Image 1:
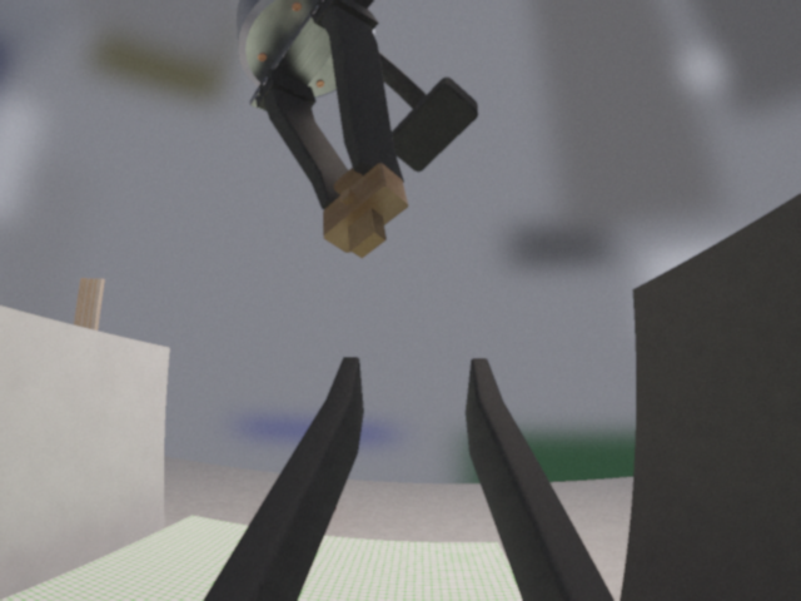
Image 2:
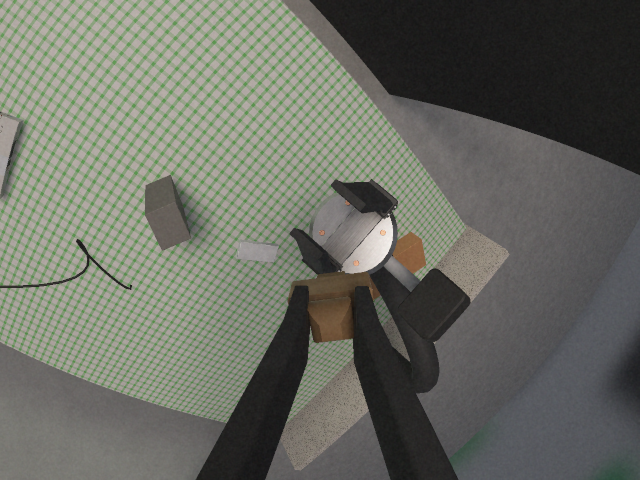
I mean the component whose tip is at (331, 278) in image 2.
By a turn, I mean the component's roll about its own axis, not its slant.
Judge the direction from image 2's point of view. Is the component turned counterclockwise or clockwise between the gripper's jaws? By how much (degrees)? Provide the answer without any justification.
Counterclockwise, 9°
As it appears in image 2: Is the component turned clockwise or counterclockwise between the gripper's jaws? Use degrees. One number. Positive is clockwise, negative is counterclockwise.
-9
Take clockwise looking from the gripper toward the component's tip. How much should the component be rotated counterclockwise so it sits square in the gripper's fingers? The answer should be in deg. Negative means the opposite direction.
-9
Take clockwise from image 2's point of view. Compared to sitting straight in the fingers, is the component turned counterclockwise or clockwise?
Counterclockwise
